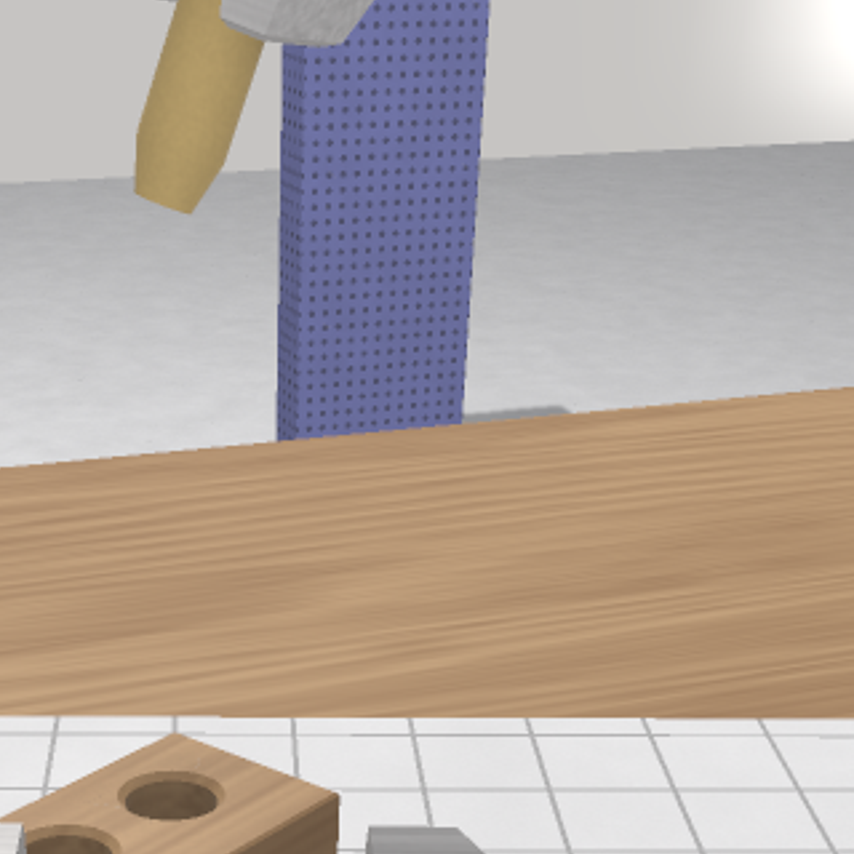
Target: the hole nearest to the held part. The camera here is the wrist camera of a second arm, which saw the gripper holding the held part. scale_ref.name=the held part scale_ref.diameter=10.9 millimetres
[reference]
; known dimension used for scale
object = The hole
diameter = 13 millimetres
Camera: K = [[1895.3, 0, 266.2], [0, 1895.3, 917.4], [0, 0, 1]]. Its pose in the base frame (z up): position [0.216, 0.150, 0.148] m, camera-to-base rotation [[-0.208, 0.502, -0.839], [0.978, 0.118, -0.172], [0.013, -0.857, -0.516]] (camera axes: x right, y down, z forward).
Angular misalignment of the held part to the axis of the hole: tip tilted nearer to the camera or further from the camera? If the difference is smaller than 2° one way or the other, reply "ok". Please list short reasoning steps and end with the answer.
If it were straight, the held part would be seen about 80° from end-on
It's seen about 85° from end-on
Its rear end leans 85 - 80 = 5° further from the camera, so its tip points nearer to the camera
So: nearer
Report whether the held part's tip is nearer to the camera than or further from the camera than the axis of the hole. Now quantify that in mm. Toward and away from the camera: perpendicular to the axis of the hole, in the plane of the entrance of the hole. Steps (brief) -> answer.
Tip at [162, 203], hole at [171, 794]
Gap along the axis ≈ 78.2 mm
Pushed straight in, it lands at [171, 788]
Its miss has a component of 6.3 px further from the camera
Scale that way ≈ 3.28 px/mm
Offset = 6.3 / 3.28 = 1.9 mm
So: 1.9 mm further
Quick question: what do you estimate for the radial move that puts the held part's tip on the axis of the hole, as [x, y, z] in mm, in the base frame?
[1.9, 0.5, 0.0]
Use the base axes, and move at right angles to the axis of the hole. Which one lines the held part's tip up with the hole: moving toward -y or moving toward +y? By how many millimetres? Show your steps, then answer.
Move to the right ≈ 0.0 mm, along [-0.26, 0.97, 0.00]
Move further from the camera ≈ -1.9 mm, along [-0.97, -0.26, 0.00]
y: 0.0 × 0.97 + -1.9 × -0.26 = 0.5 mm
So: 0.5 mm +y
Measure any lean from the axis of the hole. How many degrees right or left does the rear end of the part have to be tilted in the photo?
20° left.
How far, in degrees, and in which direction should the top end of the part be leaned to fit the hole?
20° to the left
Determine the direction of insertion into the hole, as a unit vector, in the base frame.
[0.00, 0.00, -1.00]
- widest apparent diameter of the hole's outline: 93 px
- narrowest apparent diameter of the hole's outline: 43 px
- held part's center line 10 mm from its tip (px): [190, 117]
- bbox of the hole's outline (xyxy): [124, 774, 217, 816]
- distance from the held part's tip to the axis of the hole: 1.9 mm
